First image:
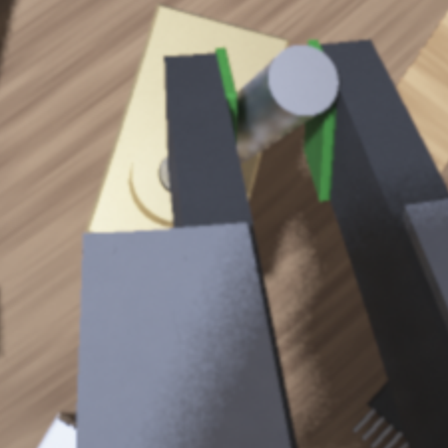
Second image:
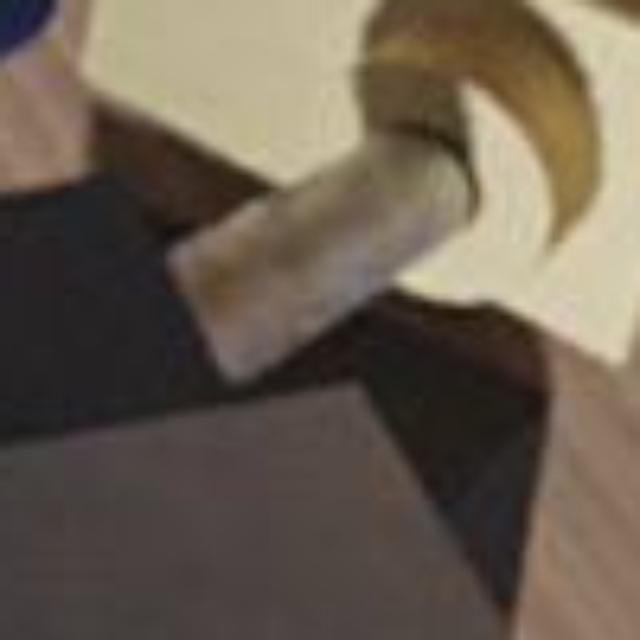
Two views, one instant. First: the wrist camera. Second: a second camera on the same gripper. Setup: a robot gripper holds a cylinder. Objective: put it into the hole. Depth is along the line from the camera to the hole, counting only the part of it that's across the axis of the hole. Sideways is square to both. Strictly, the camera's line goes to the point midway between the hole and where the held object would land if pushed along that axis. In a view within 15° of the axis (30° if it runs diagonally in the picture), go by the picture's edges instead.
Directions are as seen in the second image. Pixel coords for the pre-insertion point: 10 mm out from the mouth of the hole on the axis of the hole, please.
(364, 228)

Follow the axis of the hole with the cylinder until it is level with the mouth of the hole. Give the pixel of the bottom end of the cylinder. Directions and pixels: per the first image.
(183, 172)

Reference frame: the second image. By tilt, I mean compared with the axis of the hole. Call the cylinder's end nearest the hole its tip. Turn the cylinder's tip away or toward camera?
toward

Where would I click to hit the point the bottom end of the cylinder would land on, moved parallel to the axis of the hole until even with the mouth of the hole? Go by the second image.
(422, 180)

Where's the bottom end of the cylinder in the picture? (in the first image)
(184, 171)

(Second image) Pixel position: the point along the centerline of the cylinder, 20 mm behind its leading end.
(289, 264)

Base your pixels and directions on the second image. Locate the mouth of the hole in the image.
(422, 180)

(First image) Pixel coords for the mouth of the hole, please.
(183, 172)

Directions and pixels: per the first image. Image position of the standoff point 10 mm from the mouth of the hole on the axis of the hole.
(188, 164)

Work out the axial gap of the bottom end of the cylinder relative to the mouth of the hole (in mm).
1.8

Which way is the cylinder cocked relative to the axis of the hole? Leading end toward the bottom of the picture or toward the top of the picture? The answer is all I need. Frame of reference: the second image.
Down

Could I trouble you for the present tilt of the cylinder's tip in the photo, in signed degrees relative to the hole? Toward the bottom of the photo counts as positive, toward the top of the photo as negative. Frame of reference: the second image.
+4.3°

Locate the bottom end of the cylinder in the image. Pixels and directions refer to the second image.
(411, 188)

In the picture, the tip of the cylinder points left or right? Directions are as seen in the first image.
left

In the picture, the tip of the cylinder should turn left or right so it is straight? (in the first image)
right
